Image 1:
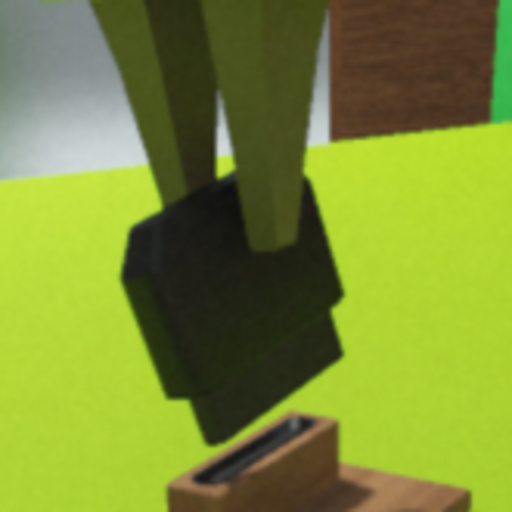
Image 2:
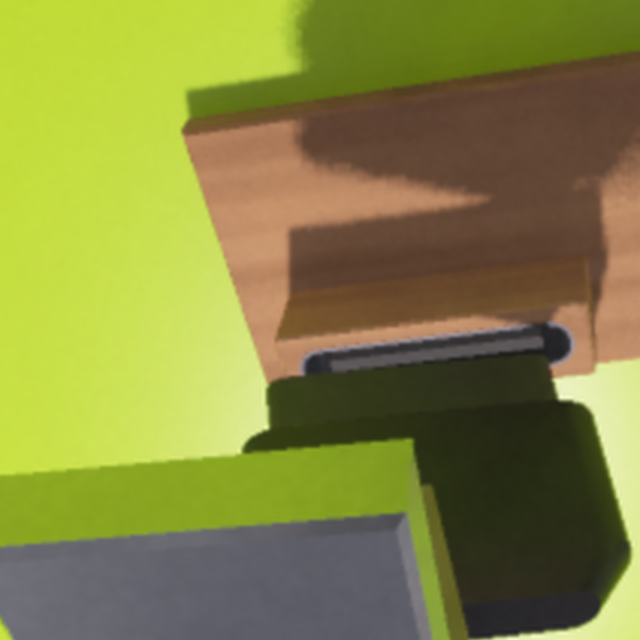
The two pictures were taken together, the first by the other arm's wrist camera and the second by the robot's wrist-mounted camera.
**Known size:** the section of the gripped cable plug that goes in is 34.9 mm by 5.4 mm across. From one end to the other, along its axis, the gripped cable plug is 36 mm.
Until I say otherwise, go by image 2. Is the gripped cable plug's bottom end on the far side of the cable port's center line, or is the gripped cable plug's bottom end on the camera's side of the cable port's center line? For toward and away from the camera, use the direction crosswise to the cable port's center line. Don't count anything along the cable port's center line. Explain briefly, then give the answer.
Image 2: leading end at (409, 379), cable port at (435, 357)
Image 1: leading end at (277, 398), cable port at (257, 449)
Let g be the gap along the axis, d the offset away from image 2's camera, and s the offset to the right in image 2
s ≈ -2.8 mm
In image 2 it looks 3.1 mm out along the axis: 0.54 g + 0.84 d + 0.01 s = 3.1
In image 1 it looks 8.6 mm out along the axis: 0.93 g + 0.29 d - 0.23 s = 8.6
Solving: g = 9.2 mm, d = -2.2 mm
=> camera's side
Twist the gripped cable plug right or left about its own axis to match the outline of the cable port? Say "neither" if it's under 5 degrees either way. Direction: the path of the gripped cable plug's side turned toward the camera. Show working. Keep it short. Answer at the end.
Across its leading end, its midline runs from (268, 392) to (546, 366)
Matched to the cable port, that would run from (273, 410) to (546, 348)
So it's rolled about 11° right
=> left
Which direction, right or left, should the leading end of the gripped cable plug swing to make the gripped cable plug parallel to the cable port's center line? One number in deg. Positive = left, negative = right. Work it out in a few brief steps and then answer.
Leading end at (409, 379)
10 mm back along its center line: (420, 440)
If it were straight, that would be at (401, 427)
The difference has a component of 20.4 px right
At about 8.59 px/mm, that's 20.4 / 8.59 = 2.4 mm
Its back end leans asin(2.4 / 10) = 14° that way, so its leading end points left
=> -14
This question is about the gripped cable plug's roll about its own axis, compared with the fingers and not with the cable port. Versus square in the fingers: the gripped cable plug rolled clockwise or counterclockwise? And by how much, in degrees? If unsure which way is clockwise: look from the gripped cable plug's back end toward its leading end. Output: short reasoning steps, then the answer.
Across its leading end, its midline runs from (268, 392) to (546, 366)
Square in the fingers, that would run from (271, 403) to (547, 355)
So it's rolled about 6° clockwise
=> 6 degrees clockwise
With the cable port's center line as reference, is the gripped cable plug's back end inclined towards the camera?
no
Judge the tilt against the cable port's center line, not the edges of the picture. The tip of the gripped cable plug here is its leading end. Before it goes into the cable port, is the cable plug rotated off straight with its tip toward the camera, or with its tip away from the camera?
It's rotated with its tip toward the camera.
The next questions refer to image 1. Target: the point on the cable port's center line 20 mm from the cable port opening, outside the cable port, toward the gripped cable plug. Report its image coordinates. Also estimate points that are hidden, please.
(255, 337)
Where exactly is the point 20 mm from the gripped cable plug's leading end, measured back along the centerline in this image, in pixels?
(240, 288)
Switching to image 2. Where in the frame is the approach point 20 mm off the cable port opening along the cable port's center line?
(422, 450)
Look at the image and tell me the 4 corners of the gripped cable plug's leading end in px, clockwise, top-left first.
(266, 376), (548, 350), (545, 381), (271, 408)
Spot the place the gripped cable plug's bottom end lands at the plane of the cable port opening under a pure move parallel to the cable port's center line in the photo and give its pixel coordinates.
(416, 339)
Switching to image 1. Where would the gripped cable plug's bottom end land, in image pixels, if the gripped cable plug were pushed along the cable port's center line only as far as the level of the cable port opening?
(278, 448)
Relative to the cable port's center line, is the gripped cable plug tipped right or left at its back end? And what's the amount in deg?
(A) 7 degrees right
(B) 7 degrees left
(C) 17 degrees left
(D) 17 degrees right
C
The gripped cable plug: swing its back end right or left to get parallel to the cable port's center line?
right
